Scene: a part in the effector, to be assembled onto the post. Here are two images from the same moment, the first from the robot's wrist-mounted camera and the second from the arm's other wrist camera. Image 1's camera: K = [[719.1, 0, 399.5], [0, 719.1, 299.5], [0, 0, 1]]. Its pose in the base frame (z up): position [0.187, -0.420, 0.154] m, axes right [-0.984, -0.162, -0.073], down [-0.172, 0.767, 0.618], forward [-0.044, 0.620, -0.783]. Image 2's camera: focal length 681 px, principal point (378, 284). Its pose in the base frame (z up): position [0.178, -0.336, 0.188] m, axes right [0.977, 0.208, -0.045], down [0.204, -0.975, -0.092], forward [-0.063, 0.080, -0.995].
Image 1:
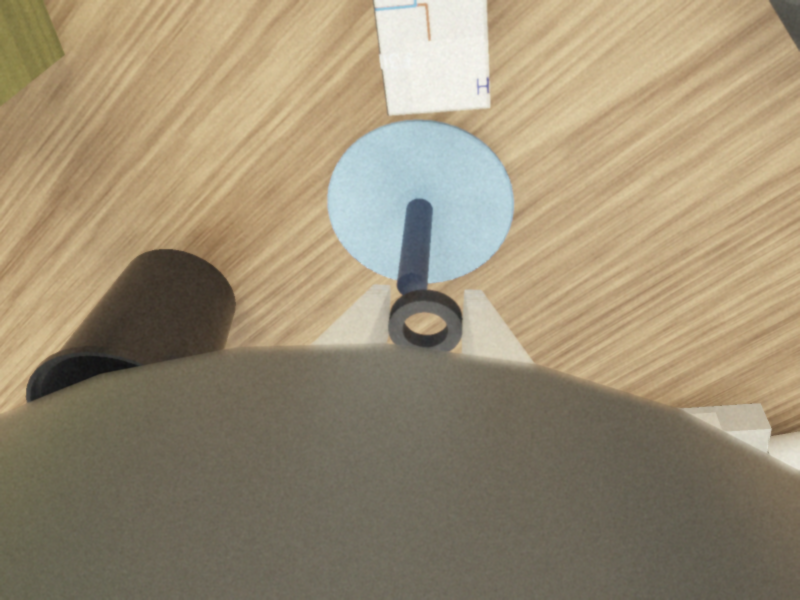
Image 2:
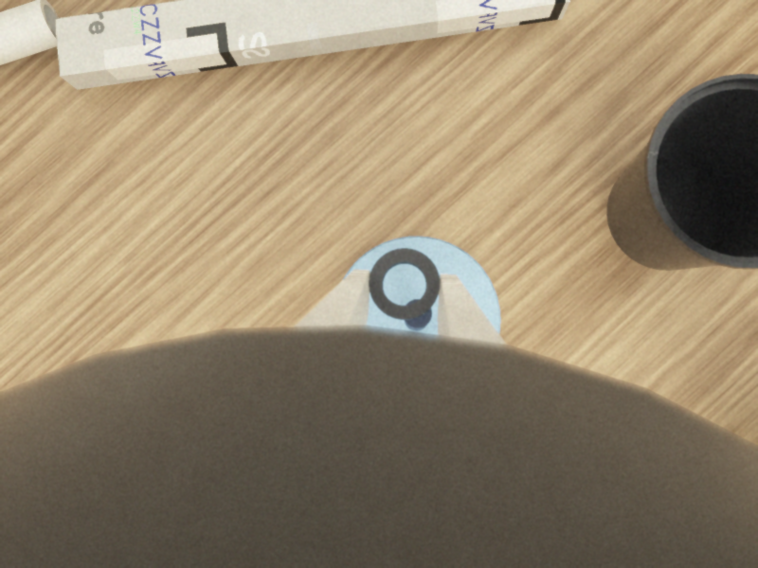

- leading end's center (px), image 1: (426, 317)
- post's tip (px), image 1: (412, 285)
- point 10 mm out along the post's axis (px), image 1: (409, 315)
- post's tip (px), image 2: (417, 313)
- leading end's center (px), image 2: (404, 285)
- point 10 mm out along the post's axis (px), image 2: (418, 311)
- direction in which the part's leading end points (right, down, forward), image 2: [0.04, 0.09, 0.99]
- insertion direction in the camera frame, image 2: [0.04, 0.09, 0.99]
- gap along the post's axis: 3 mm
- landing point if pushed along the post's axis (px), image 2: (404, 286)
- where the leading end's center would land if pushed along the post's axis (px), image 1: (426, 308)
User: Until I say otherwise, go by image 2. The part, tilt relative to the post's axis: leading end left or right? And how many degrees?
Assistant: 0°
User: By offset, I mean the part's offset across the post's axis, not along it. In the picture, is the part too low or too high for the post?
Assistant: It's too high in the picture.
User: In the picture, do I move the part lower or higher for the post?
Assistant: Move it lower in the picture.
